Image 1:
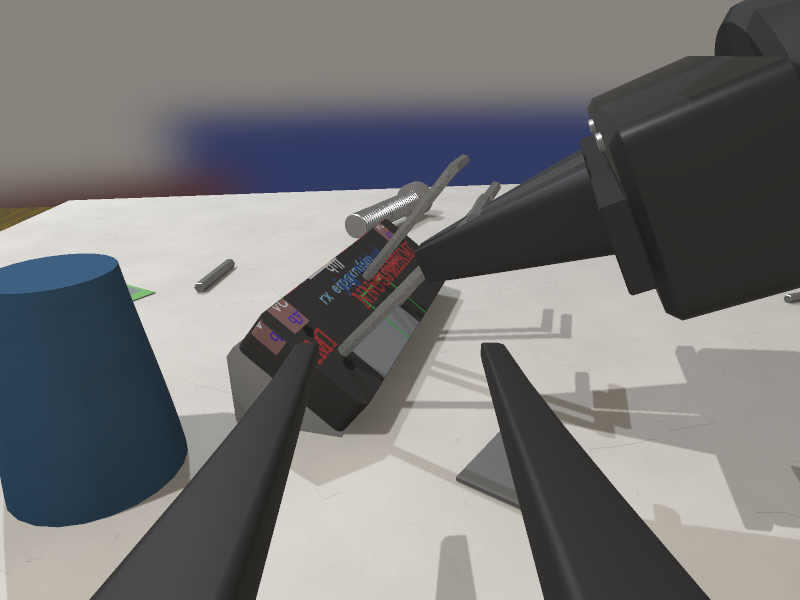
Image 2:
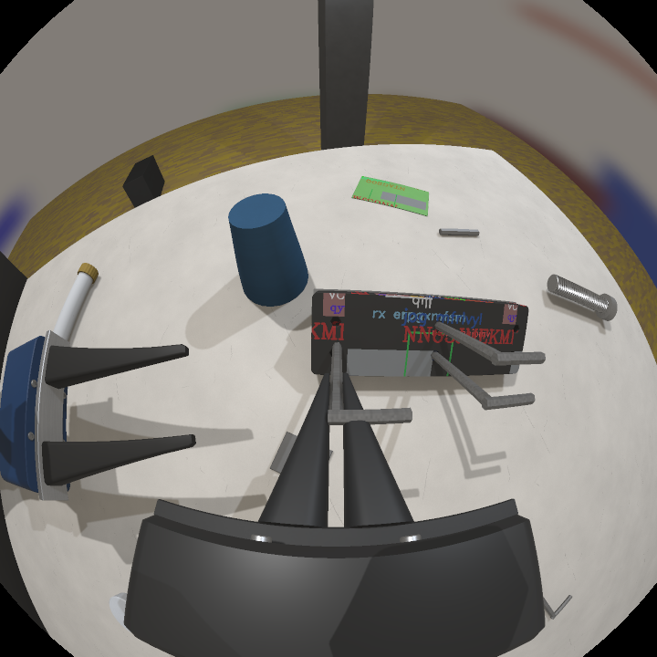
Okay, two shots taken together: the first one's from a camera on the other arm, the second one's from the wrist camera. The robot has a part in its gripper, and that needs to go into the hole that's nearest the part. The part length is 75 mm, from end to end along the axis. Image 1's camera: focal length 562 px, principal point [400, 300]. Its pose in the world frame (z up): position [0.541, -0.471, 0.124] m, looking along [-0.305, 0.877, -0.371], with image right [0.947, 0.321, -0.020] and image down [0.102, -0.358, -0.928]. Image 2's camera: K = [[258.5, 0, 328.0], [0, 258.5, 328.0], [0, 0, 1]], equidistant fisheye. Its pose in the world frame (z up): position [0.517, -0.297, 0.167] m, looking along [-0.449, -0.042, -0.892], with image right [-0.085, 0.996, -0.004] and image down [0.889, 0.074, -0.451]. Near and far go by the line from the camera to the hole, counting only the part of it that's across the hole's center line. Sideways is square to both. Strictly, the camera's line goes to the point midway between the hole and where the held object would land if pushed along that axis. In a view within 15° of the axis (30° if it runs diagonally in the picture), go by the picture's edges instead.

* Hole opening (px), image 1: [350, 364]
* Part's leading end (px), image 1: [342, 351]
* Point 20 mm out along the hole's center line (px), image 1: [379, 329]
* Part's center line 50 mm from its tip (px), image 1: [428, 265]
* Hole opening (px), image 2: [334, 353]
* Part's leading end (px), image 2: [337, 345]
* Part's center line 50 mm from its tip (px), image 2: [336, 386]
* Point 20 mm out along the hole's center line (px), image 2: [334, 364]
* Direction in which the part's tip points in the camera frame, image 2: [0.04, -0.27, 0.96]
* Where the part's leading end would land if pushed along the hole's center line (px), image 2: [337, 345]
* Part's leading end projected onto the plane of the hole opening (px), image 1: [340, 353]

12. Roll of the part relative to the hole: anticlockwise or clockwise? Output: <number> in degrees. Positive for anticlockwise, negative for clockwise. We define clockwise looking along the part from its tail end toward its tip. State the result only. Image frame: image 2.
2

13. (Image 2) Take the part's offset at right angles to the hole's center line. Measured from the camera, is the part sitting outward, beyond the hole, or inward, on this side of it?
Inward

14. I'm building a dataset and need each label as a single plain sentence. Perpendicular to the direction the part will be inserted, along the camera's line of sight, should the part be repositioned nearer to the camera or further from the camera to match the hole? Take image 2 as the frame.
It should be repositioned further from the camera.

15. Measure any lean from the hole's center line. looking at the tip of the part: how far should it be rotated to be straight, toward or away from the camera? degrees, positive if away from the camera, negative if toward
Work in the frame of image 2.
+4°
